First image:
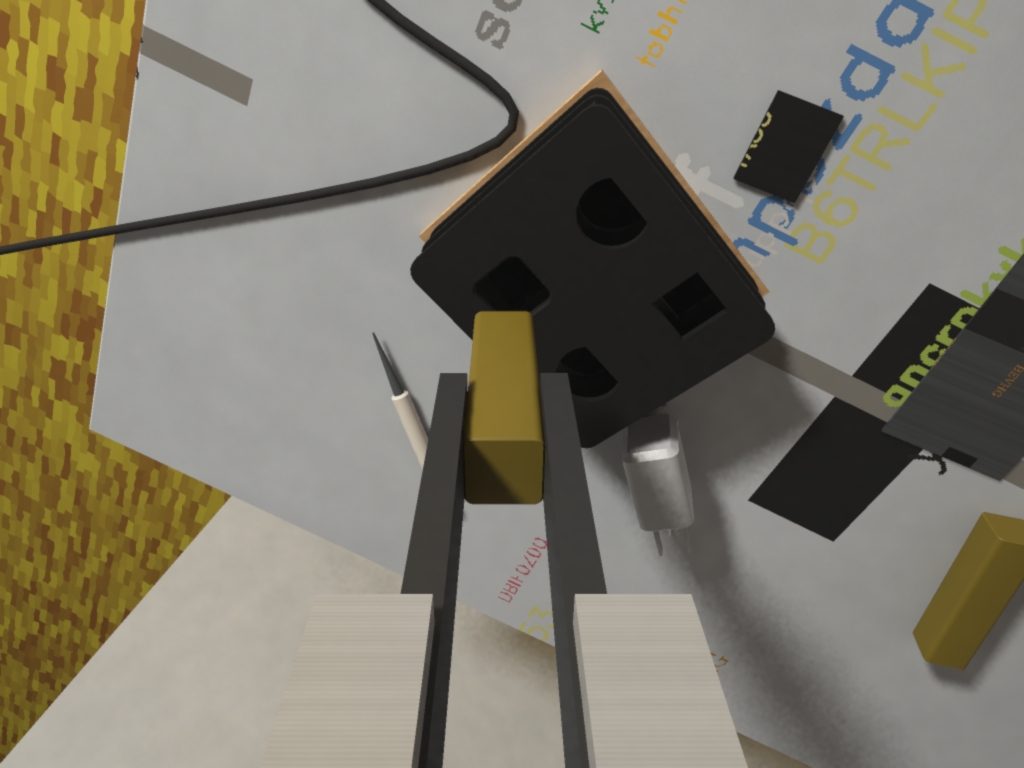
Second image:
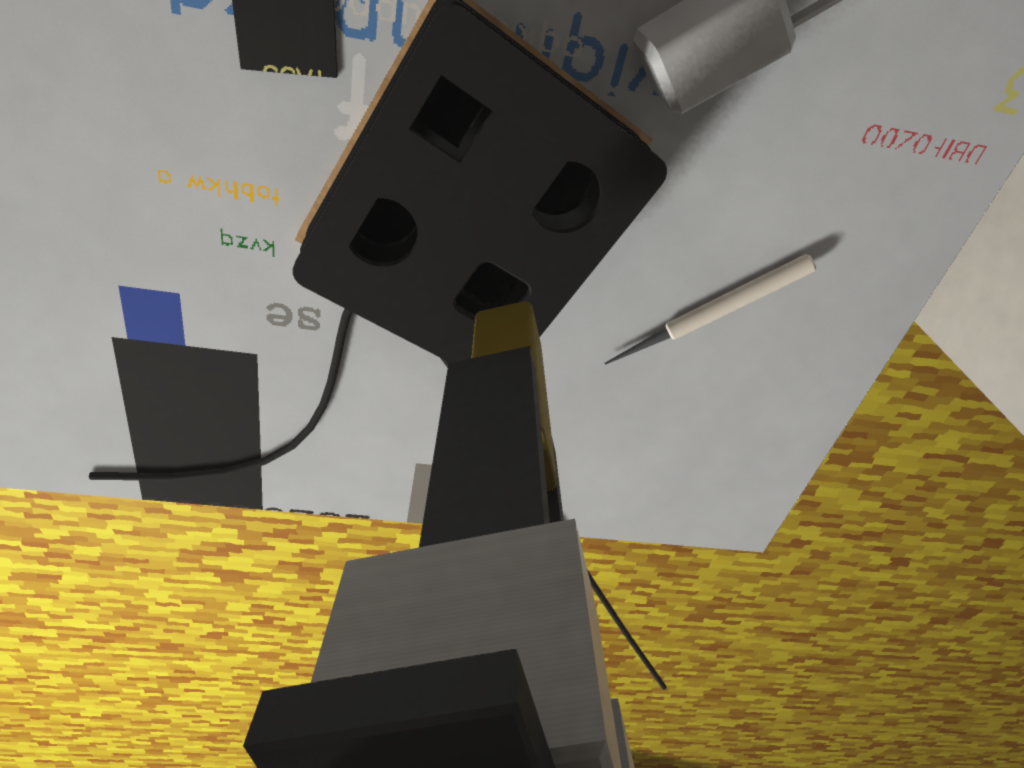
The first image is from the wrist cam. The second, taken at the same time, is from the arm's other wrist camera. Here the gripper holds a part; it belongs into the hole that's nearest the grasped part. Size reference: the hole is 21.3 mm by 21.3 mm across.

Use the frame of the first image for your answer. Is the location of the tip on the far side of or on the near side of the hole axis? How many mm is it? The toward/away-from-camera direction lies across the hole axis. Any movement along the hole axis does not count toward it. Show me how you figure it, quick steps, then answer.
The first image: tip at (503, 337), hole at (511, 293)
The second image: tip at (508, 331), hole at (492, 297)
Let g be the gap along the axis, d the offset away from the first image's camera, and s the offset to the right in the first image
s ≈ 1.3 mm
In the first image it looks 14.5 mm out along the axis: 0.43 g + 0.9 d - 0.01 s = 14.5
In the second image it looks 3.3 mm across the axis (right is positive): 0.99 d + 0.17 s = 3.3
Solving: g = 27.2 mm, d = 3.1 mm
So: far side, 3.1 mm

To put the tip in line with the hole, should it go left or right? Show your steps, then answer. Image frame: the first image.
Tip at (503, 337), hole at (511, 293)
Gap along the axis ≈ 27.2 mm
Pushed straight in, it lands at (513, 301)
Its miss has a component of 3.7 px right
Scale that way ≈ 2.79 px/mm
Offset = 3.7 / 2.79 = 1.3 mm
So: left

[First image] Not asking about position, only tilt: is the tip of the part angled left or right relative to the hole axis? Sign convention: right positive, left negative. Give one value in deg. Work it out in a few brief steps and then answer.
Tip at (503, 337)
50 mm back along its center line: (503, 416)
If it were straight, that would be at (479, 426)
The difference has a component of 20.4 px right
At about 3.8 px/mm, that's 20.4 / 3.8 = 5.4 mm
Its back end leans asin(5.4 / 50) = 6° that way, so its tip points left
So: -6

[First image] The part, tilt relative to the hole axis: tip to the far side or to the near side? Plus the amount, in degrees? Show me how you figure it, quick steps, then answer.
Tip at (503, 337)
50 mm back along its center line: (503, 416)
If it were straight, that would be at (479, 426)
The difference has a component of 15.1 px to the near side
At about 3.08 px/mm, that's 15.1 / 3.08 = 4.9 mm
Its back end leans asin(4.9 / 50) = 6° that way, so its tip points to the far side
So: far side, 6°
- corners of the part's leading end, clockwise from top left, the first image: (476, 312), (531, 312), (530, 361), (477, 361)
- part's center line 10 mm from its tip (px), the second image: (508, 344)
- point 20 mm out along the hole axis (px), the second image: (497, 324)
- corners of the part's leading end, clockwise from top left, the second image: (475, 313), (529, 301), (541, 350), (488, 361)
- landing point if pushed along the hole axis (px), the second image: (500, 293)
